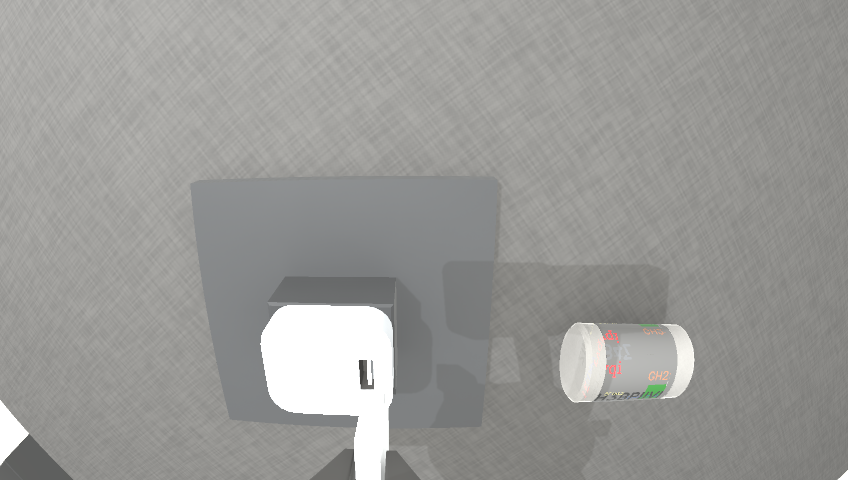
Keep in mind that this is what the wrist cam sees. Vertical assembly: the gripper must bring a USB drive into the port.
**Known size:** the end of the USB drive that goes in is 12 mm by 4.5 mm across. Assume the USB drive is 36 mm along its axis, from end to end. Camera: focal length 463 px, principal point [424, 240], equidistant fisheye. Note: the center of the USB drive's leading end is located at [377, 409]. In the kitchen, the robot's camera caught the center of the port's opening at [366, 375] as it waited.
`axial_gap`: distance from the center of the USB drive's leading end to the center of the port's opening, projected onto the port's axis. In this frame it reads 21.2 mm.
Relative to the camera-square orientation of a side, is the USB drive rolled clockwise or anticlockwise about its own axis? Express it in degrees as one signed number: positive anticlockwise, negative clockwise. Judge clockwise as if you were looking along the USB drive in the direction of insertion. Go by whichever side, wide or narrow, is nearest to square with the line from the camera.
7

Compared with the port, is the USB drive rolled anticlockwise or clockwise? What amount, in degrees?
clockwise, 1°

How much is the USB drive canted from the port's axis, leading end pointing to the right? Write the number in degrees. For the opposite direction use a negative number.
1

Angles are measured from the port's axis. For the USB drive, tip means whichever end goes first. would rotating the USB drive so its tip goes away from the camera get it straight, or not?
no

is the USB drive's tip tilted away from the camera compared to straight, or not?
yes

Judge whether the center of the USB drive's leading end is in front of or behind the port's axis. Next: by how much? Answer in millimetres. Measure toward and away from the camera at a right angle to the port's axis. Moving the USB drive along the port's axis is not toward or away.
in front, 2 mm

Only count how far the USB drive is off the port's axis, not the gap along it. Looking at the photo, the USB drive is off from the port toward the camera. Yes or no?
Yes

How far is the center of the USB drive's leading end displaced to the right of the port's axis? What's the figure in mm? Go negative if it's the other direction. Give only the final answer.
5

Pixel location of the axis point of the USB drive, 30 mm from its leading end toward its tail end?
[370, 467]

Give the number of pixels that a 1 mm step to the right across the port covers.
2.9

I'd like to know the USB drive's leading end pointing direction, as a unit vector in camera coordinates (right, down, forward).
[-0.03, -0.14, 0.99]

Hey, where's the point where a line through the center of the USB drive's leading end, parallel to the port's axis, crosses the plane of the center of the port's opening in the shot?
[381, 372]
